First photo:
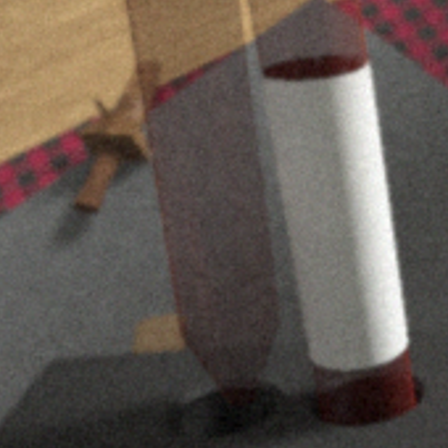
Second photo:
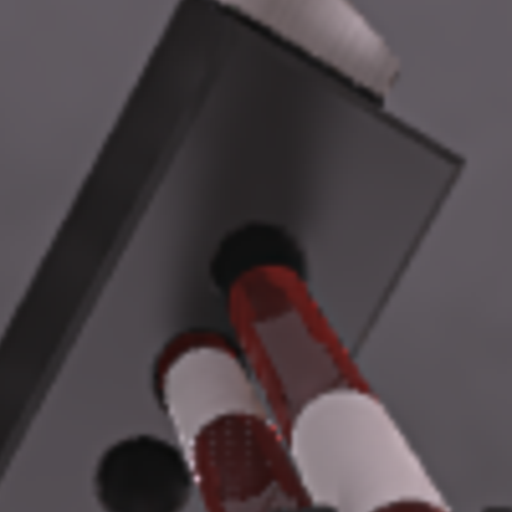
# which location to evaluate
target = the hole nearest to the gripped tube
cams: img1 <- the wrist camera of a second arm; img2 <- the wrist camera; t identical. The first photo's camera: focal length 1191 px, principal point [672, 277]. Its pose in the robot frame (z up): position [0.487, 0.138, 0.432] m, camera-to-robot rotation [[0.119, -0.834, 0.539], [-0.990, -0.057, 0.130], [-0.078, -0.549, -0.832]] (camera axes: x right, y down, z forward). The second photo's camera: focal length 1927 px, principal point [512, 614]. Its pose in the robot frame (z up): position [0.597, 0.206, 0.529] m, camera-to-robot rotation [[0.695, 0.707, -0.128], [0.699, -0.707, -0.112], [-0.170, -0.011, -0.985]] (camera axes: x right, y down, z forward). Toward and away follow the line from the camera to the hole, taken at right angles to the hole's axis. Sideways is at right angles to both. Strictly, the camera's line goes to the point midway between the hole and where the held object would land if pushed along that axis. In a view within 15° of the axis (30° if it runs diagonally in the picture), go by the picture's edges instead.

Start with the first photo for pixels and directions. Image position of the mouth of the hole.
[223, 408]
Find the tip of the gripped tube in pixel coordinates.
[242, 400]
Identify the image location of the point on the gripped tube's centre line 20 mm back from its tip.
[210, 186]
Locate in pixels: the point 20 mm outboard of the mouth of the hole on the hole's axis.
[178, 195]
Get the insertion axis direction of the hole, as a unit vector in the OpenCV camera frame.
[0.03, 0.91, 0.41]
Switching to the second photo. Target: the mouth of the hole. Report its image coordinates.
[259, 271]
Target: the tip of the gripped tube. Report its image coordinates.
[259, 287]
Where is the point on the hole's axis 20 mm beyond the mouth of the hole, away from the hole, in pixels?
[288, 312]
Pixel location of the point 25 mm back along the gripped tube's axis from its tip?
[296, 355]
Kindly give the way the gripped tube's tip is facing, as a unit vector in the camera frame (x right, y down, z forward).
[-0.25, -0.39, 0.88]
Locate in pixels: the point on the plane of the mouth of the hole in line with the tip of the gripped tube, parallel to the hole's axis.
[259, 287]
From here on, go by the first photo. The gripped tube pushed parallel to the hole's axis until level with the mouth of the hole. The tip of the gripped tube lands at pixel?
[242, 402]
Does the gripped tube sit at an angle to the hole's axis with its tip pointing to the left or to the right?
left
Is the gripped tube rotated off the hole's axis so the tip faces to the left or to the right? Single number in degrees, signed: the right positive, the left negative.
-3
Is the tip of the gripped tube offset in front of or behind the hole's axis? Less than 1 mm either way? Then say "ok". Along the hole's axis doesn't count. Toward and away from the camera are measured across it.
ok
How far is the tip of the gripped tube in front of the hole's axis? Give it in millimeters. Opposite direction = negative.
0
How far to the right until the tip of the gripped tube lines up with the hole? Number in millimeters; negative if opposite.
-2
